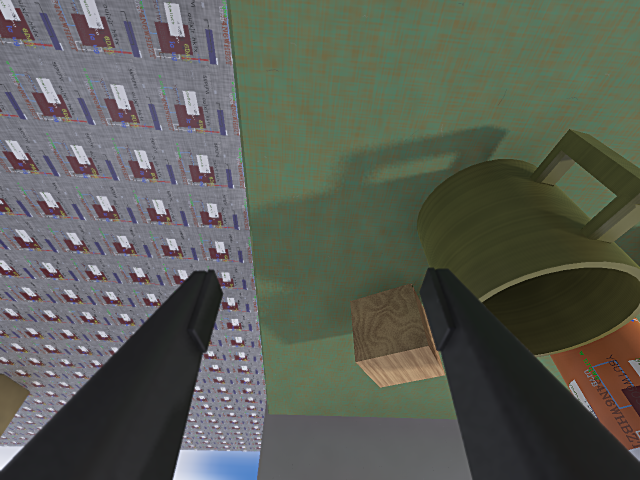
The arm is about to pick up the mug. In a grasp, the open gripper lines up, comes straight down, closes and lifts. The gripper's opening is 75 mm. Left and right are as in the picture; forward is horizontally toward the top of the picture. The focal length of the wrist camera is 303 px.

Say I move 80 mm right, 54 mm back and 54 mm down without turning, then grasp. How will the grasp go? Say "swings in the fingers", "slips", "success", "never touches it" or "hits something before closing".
success

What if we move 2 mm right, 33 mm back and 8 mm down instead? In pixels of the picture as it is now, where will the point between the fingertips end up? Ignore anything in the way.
(324, 311)

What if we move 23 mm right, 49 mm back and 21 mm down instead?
(363, 307)

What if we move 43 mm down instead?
(320, 208)
